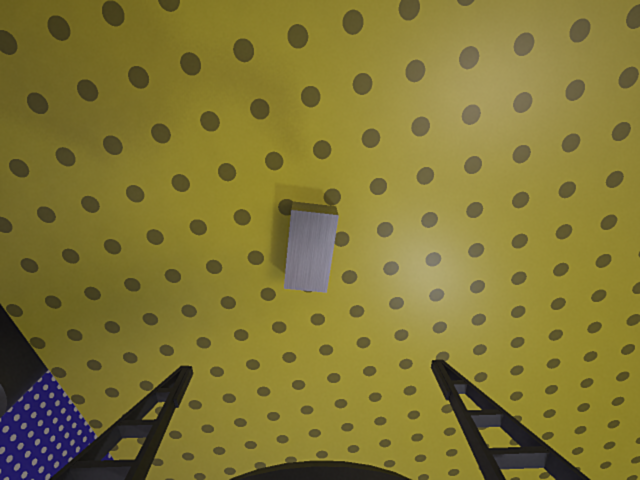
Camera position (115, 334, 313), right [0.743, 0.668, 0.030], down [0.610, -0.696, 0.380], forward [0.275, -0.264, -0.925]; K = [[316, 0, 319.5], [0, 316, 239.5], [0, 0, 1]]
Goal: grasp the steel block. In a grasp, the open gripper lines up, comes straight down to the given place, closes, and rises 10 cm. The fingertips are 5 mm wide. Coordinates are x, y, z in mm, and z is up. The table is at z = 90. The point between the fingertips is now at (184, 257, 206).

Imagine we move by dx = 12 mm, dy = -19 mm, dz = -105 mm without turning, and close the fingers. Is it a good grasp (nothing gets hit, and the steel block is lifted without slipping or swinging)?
No.
